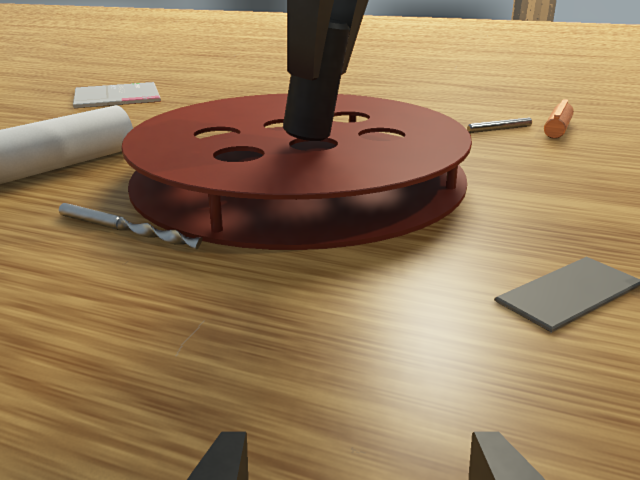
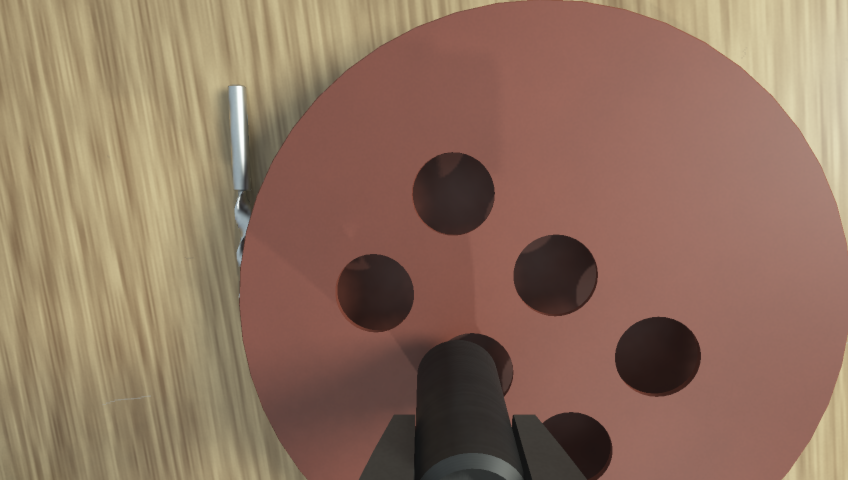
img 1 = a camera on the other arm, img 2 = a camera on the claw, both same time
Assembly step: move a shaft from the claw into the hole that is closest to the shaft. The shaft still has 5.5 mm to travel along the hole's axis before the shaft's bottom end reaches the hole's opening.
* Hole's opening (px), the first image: [313, 143]
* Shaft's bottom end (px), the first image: [305, 134]
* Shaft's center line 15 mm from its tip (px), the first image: [311, 104]
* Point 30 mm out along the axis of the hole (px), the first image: [313, 81]
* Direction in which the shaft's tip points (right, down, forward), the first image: [-0.17, 0.89, 0.42]
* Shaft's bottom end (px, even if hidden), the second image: [456, 372]
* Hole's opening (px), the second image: [473, 371]
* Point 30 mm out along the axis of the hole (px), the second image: [472, 416]
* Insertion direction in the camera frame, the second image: [0.10, -0.13, 0.99]
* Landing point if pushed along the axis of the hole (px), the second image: [457, 366]
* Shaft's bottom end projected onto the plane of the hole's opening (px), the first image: [306, 145]
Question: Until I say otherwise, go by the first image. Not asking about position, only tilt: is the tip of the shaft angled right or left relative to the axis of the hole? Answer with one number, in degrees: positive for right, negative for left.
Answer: -10
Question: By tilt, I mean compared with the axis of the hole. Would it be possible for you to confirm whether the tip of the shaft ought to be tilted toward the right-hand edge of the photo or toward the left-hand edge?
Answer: It ought to be tilted toward the right-hand edge.
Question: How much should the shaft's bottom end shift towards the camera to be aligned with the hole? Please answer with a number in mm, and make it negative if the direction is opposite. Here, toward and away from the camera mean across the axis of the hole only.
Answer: -3
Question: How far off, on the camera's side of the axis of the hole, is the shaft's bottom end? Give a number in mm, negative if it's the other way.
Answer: 3
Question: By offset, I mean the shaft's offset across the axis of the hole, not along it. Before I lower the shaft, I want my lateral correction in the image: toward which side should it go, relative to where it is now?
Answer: The right.
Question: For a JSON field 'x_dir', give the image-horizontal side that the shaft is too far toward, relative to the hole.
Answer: left
